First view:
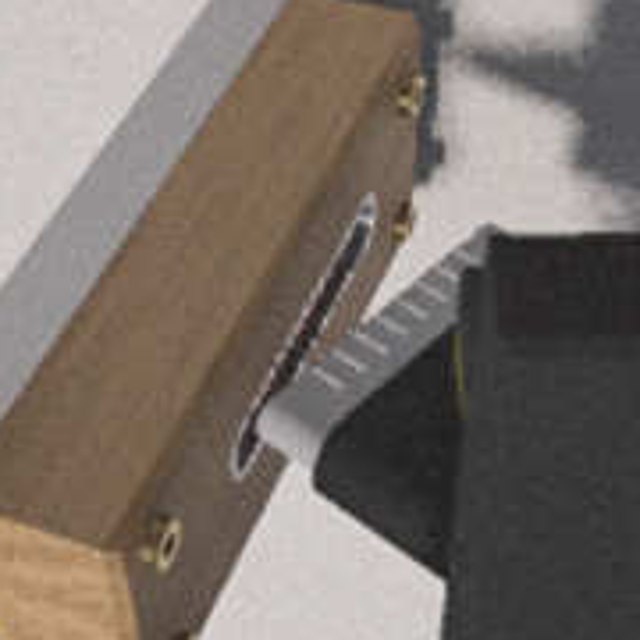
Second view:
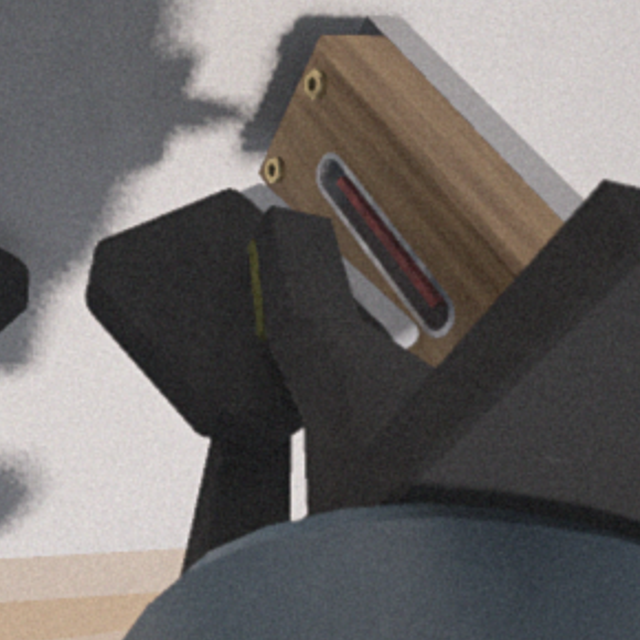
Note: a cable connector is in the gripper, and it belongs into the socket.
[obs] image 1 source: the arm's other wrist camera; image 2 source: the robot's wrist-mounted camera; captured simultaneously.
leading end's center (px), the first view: [381, 323]
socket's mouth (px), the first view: [308, 329]
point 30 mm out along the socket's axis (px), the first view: [623, 418]
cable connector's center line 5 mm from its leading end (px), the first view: [424, 350]
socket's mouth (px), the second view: [379, 239]
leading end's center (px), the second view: [330, 260]
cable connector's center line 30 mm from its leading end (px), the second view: [192, 334]
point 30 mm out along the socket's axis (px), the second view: [205, 255]
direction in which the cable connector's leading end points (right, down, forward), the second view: [0.75, -0.34, 0.57]
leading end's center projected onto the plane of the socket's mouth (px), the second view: [369, 256]
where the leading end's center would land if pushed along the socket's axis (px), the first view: [307, 303]
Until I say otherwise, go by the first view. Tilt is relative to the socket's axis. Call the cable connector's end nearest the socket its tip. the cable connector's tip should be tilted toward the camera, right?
yes
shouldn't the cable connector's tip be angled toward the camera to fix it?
yes
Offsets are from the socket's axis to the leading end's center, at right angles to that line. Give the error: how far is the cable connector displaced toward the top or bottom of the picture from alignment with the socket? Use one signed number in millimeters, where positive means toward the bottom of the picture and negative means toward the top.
-2.3 mm
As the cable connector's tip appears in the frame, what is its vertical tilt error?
Tip tilted up
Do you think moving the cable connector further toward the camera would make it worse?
Yes
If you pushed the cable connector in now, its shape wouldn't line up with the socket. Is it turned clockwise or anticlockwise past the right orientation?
It's turned clockwise past it.
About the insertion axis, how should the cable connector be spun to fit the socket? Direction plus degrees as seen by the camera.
CCW 3°
